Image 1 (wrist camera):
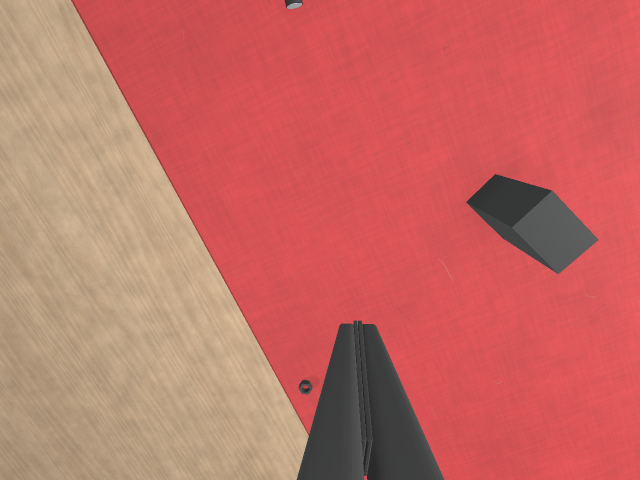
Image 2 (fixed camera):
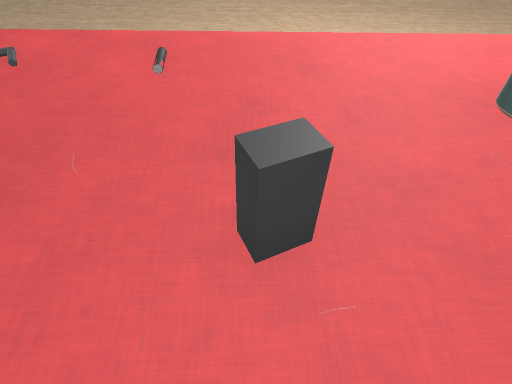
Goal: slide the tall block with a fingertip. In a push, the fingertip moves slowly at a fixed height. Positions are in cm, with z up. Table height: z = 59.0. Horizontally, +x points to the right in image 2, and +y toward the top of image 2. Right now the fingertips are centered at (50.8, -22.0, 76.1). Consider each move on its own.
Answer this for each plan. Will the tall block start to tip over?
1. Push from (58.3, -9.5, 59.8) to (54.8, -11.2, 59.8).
No.
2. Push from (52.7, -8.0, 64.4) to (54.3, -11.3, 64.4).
Yes.
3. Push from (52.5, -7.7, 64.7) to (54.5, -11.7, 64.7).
Yes.
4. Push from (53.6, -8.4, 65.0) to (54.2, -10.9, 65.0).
Yes.
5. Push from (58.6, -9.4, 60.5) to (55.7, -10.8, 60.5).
No.
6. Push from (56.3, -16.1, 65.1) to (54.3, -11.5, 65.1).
Yes.
